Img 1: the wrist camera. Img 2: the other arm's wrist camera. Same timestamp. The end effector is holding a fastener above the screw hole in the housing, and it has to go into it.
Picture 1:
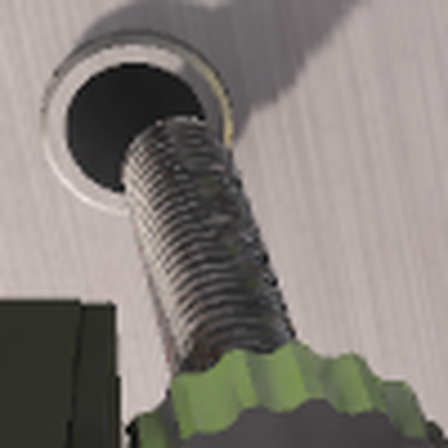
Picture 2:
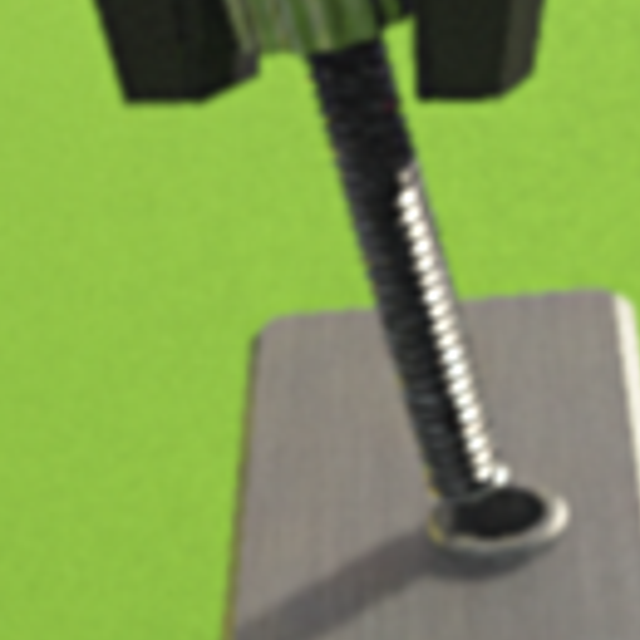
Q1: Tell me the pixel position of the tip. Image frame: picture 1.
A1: (177, 167)
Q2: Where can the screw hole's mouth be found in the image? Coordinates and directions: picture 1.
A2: (135, 129)
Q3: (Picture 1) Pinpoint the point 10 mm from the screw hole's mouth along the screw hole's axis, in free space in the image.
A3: (125, 199)
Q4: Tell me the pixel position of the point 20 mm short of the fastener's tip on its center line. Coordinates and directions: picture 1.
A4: (224, 326)
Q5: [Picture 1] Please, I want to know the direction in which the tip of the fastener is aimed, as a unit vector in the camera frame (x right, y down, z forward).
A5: [-0.13, -0.33, 0.93]
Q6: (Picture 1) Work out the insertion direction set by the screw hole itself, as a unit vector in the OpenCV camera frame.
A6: [0.01, -0.33, 0.95]
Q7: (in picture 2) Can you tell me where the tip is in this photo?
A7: (467, 483)
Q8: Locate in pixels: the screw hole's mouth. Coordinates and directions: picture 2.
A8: (496, 512)
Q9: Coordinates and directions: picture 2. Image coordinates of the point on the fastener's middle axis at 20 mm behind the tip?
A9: (399, 242)
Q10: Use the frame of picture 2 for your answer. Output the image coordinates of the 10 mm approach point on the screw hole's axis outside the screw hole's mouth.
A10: (483, 395)
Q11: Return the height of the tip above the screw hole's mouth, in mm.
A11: 1.5
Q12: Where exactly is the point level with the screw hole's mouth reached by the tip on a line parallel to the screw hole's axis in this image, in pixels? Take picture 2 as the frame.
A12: (469, 500)
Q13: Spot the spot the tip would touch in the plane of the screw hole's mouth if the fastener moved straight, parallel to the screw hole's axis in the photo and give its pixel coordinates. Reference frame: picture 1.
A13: (178, 156)
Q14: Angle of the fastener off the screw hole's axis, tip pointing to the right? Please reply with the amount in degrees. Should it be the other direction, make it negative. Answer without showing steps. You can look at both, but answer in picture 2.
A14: 8
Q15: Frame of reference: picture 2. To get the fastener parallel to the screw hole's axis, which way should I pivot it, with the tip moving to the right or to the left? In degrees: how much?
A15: 8 deg left
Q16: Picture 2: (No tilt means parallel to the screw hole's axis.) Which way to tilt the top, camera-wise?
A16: Toward the camera.
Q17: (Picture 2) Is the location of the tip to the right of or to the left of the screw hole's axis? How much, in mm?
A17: 1.9 mm left
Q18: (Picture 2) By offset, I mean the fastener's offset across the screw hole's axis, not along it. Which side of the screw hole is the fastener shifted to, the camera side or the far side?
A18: The far side, 2.0 mm.
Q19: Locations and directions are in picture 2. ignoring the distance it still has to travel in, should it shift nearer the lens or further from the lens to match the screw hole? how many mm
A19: nearer the lens, 2.0 mm
